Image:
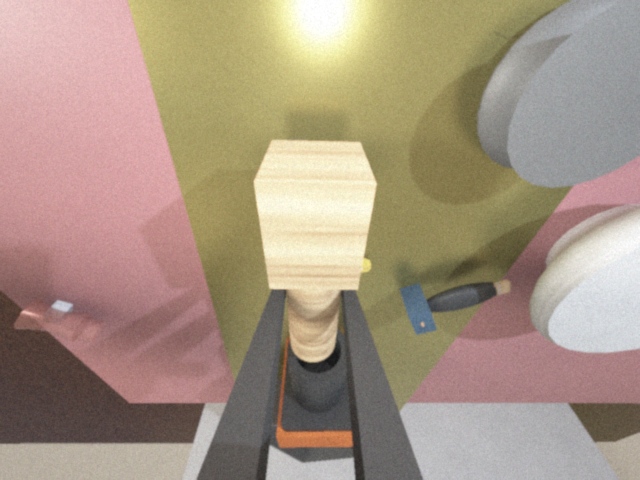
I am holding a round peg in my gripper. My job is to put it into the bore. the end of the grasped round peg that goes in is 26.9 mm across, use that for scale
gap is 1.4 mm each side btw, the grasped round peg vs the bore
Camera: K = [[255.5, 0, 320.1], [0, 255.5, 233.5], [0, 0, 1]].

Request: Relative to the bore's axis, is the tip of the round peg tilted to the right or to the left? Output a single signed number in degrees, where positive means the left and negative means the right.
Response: 1.3

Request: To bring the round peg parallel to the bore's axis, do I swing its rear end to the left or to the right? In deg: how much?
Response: Left, 1.3°

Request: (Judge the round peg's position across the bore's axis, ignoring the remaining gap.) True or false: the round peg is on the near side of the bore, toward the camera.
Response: True

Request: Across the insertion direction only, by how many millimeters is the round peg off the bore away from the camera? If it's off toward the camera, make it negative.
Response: -1.1 mm
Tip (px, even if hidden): [312, 341]
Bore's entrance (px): [317, 349]
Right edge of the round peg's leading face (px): [331, 341]
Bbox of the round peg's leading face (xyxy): [294, 324, 331, 359]
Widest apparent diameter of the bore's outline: 46 px
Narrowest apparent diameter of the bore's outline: 45 px
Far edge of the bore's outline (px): [317, 328]
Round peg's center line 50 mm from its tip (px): [313, 286]
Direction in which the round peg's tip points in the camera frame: [-0.03, 0.79, 0.62]
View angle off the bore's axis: 27.7°
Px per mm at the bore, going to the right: 1.6
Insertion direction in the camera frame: [0.00, 0.79, 0.62]
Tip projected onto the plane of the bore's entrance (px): [313, 350]
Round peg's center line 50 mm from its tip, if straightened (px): [311, 286]
